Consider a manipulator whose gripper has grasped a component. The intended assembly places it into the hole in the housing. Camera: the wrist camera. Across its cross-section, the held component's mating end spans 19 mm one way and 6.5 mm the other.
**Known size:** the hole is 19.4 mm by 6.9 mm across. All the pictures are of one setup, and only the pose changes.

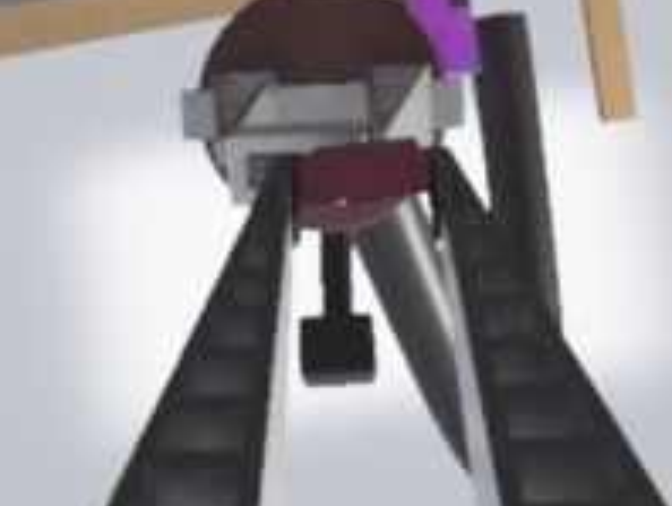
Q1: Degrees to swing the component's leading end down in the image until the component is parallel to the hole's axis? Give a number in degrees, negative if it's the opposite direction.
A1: -1
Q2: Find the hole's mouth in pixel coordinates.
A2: (297,169)

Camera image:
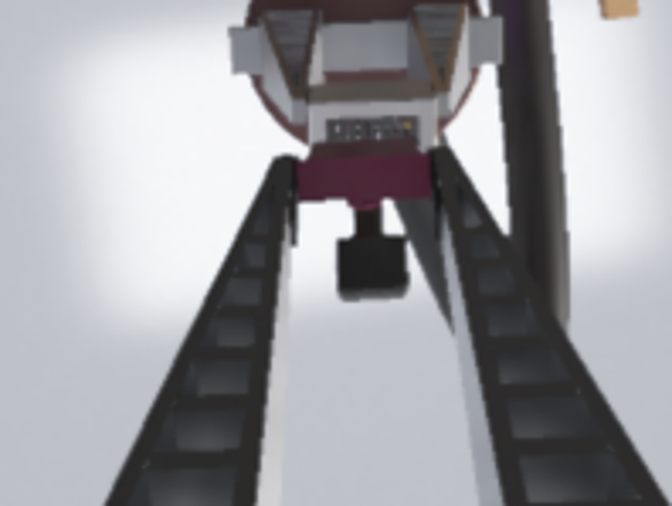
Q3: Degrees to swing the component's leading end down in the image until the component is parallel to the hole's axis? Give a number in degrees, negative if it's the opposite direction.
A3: -7
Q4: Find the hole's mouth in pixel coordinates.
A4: (372,133)

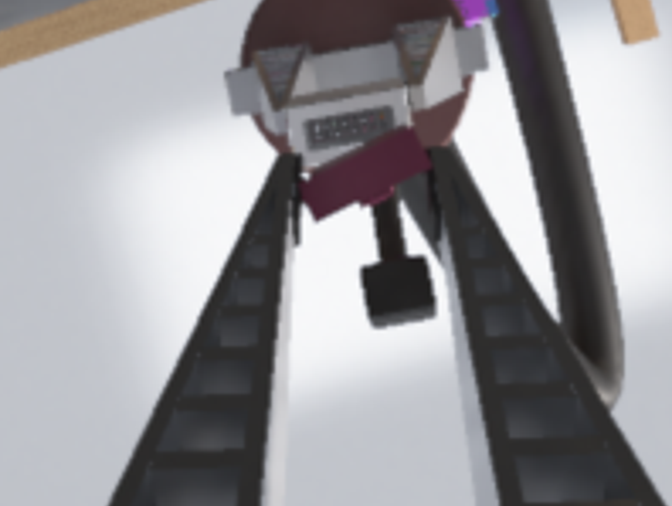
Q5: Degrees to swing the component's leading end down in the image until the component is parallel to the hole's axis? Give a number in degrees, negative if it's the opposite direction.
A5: -5
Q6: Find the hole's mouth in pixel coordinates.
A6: (349,128)

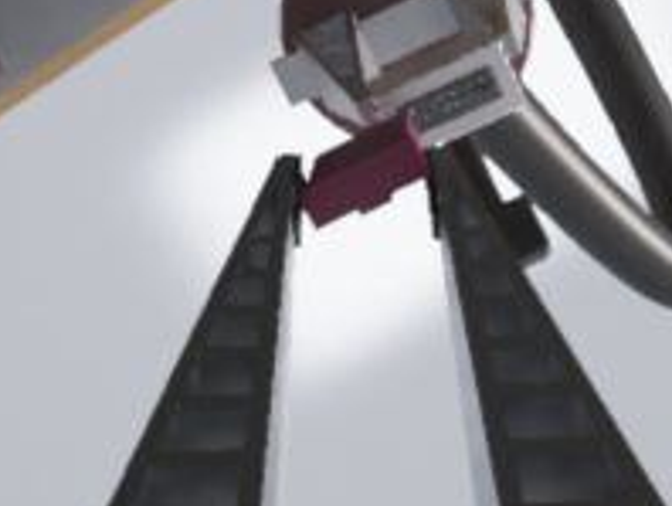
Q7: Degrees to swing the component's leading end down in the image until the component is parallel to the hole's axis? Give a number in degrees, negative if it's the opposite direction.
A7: -1
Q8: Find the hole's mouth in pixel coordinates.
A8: (449,101)

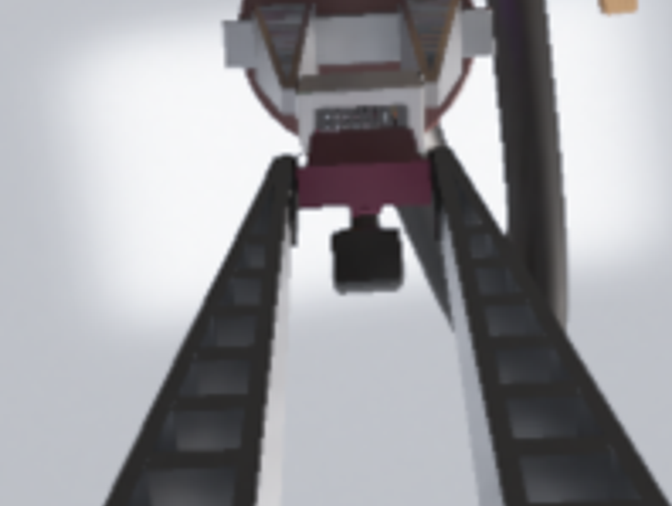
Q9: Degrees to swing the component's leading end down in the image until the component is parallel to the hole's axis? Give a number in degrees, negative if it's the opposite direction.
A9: 0
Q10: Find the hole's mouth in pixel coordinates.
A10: (361,122)

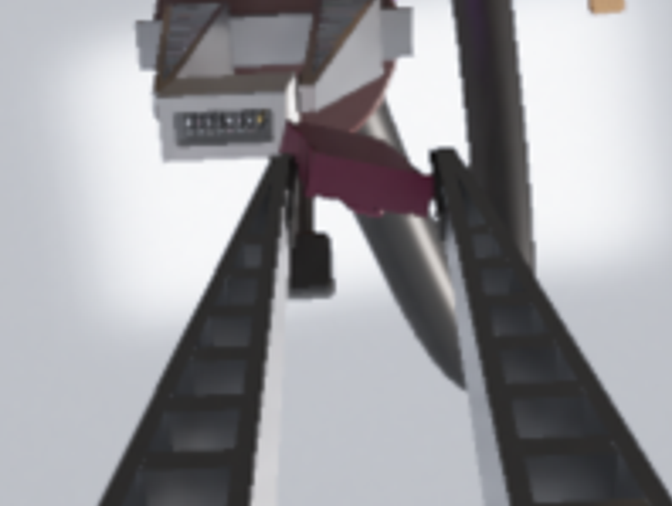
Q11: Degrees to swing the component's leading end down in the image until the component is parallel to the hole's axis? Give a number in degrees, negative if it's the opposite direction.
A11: 1
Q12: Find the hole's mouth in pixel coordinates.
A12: (223,127)
